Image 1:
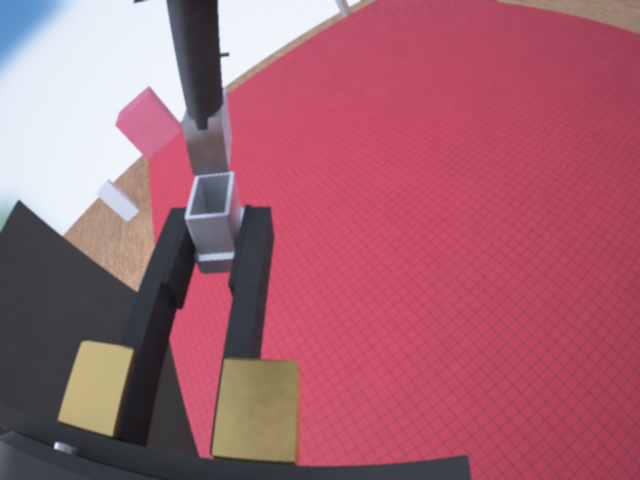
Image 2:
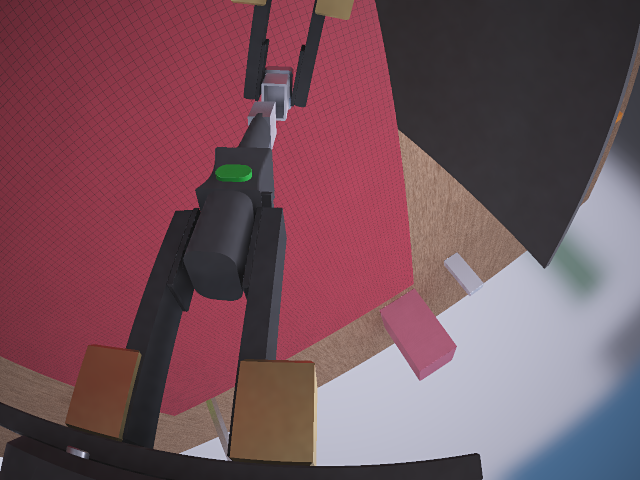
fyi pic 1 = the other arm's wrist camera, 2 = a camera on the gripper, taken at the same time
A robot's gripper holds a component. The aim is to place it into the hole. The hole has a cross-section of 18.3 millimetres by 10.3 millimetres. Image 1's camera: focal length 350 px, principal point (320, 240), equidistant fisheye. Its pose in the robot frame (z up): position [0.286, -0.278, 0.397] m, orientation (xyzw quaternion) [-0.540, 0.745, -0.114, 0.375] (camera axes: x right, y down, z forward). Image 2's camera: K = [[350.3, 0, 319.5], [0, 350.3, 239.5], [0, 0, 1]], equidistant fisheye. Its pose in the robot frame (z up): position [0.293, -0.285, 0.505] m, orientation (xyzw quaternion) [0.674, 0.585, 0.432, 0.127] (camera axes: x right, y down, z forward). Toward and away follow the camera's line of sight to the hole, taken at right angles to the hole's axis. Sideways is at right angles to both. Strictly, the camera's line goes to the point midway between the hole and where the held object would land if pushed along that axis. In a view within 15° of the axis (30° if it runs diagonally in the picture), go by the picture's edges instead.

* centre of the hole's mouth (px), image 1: (210, 193)
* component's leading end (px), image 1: (213, 157)
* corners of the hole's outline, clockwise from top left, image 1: (198, 177), (230, 174), (224, 212), (189, 215)
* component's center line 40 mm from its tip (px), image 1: (194, 17)
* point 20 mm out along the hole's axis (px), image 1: (196, 134)
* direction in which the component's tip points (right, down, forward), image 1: [-0.03, 0.69, 0.72]
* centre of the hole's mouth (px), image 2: (273, 102)
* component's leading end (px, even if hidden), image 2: (266, 117)
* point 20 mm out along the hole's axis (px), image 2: (268, 120)
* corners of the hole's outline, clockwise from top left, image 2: (263, 85), (284, 86), (283, 118), (263, 117)
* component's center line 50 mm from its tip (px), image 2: (244, 178)
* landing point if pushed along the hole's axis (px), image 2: (268, 108)
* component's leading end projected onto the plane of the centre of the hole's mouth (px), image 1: (220, 185)
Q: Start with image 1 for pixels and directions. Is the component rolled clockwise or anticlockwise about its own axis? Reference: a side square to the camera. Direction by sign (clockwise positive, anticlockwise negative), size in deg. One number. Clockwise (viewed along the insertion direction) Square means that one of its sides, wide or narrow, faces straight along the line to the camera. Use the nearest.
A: 10
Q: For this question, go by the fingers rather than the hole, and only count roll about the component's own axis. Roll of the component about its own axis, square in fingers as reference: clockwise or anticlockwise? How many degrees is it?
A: clockwise, 4 degrees
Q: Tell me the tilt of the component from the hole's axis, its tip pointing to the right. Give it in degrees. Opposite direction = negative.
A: -2
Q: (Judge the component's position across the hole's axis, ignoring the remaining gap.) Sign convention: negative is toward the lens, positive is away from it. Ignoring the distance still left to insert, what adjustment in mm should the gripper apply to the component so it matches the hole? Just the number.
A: -2.6
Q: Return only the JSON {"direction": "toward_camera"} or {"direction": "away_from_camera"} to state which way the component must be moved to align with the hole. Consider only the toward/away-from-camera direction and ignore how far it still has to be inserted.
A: {"direction": "toward_camera"}
